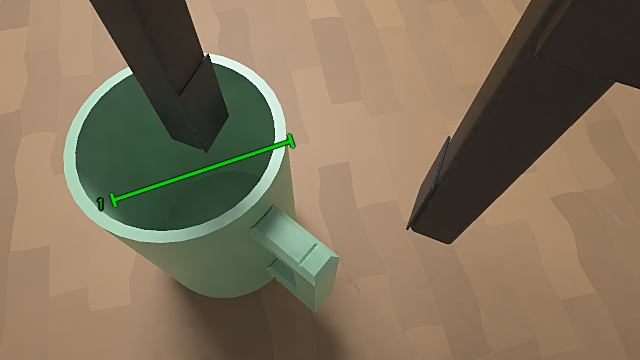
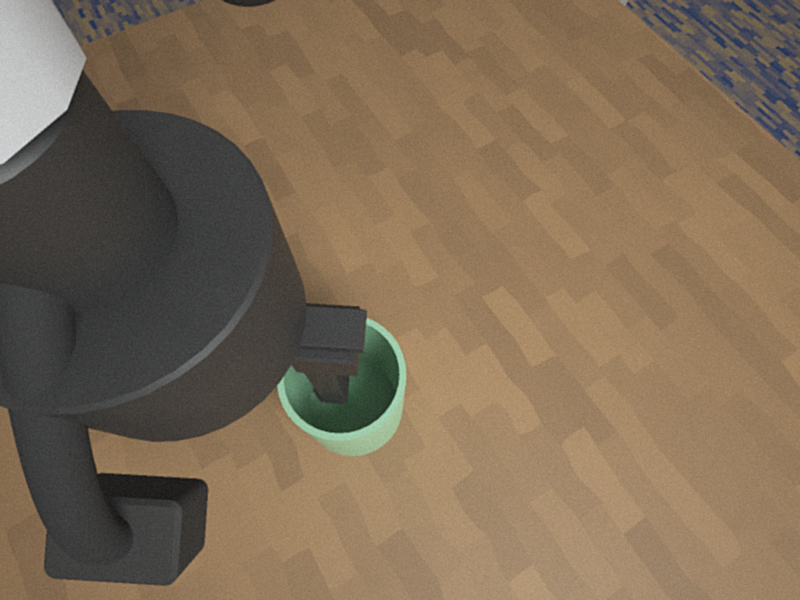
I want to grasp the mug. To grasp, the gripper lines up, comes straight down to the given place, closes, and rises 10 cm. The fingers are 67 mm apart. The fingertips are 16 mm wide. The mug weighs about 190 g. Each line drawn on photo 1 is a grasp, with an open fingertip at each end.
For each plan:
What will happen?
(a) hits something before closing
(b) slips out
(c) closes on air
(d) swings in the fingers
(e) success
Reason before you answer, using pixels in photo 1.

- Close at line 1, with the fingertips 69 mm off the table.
Open fingertips: (113, 200) and (291, 141)
Way in: a finger hits the mug at (76, 168).
Answer: a
